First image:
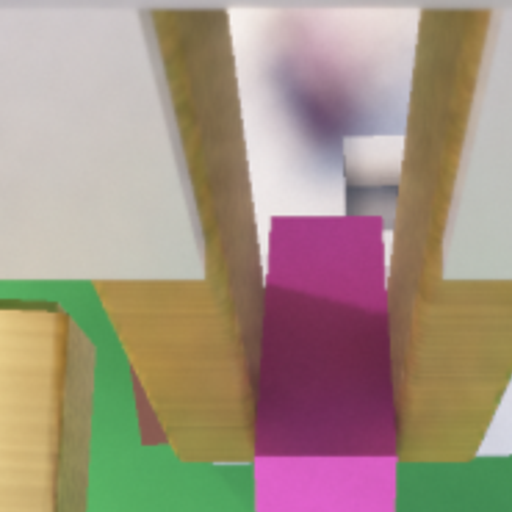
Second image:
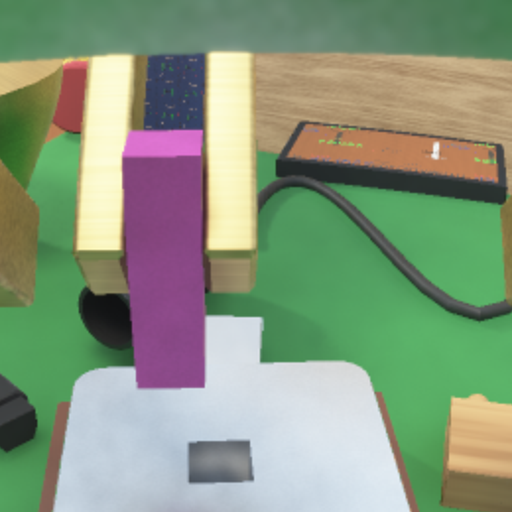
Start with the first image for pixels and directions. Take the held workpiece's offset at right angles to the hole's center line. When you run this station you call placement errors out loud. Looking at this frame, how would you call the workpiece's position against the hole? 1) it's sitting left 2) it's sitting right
1
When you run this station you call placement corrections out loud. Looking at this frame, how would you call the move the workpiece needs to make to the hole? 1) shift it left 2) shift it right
2
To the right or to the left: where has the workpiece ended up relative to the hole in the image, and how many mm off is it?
To the left, 9.9 mm
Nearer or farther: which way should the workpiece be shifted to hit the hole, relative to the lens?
Farther
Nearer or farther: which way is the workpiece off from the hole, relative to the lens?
Nearer
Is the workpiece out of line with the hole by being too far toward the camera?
Yes
